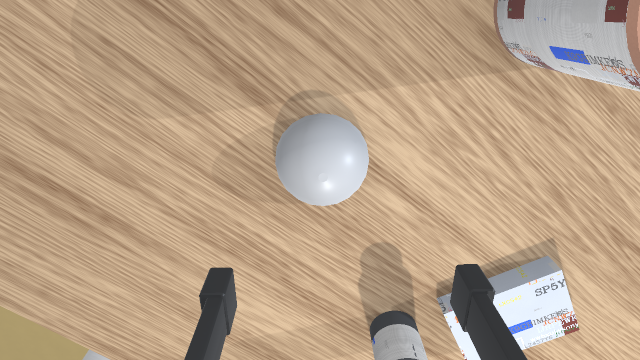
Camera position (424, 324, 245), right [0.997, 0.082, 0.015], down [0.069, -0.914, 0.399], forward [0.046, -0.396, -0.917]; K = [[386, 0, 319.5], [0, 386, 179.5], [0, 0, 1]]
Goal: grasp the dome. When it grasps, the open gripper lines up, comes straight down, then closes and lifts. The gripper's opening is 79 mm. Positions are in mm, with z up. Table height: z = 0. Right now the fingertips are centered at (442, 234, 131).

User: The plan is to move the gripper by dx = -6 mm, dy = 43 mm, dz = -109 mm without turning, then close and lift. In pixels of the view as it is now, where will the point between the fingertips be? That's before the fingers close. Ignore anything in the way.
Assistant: (327, 102)

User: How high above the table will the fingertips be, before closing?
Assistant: 23 mm

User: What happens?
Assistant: The fingers miss it, and close on air.

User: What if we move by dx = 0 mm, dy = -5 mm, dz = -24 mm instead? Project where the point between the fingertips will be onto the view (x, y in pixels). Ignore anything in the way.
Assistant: (339, 257)

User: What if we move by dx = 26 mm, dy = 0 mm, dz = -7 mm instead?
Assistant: (410, 277)
